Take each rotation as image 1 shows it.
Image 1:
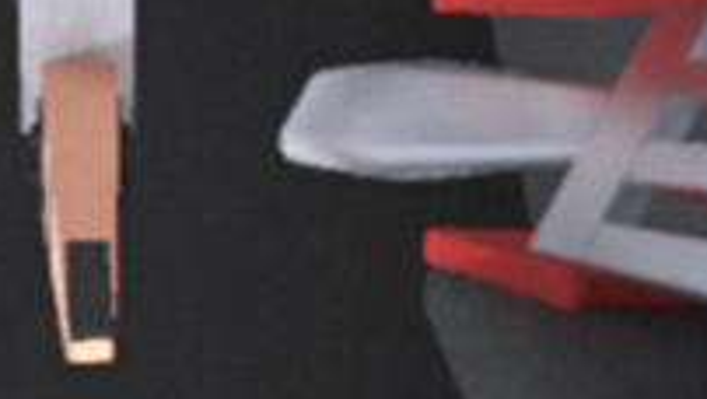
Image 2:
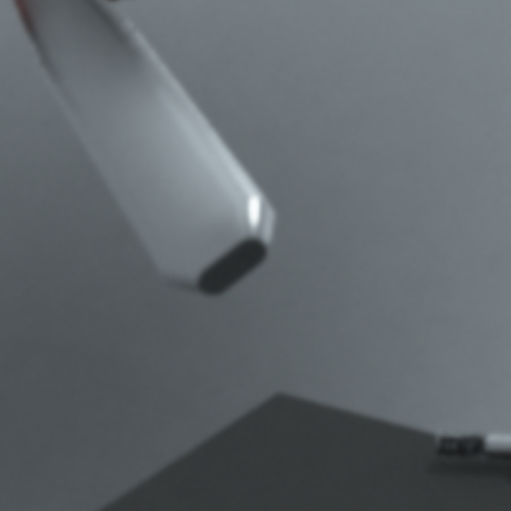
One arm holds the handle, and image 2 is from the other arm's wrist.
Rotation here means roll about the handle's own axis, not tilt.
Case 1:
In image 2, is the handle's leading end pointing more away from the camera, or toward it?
toward
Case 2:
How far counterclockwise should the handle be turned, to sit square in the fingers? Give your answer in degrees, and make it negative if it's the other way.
28
